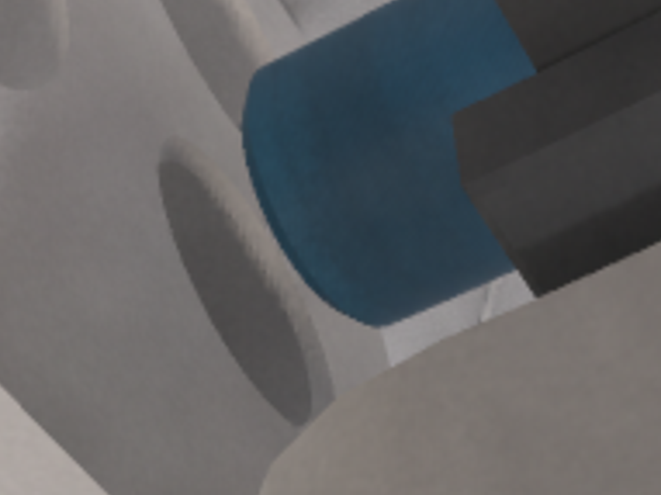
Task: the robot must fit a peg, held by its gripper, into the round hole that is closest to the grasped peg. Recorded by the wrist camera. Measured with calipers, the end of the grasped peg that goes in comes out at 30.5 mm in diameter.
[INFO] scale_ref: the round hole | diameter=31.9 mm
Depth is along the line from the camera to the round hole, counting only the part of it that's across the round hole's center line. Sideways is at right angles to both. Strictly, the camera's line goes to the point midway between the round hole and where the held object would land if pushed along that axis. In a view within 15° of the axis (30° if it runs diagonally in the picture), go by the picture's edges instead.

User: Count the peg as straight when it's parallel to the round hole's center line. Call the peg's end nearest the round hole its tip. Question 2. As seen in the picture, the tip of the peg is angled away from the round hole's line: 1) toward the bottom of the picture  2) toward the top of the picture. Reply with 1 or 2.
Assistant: 2

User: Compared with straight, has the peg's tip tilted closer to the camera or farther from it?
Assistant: Farther from the camera.

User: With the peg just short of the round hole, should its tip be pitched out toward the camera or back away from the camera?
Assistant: Out toward the camera

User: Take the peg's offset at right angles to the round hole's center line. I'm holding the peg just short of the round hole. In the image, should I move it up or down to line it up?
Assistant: down

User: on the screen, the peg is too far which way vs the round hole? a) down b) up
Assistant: b

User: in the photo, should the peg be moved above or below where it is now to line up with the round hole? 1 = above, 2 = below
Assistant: 2
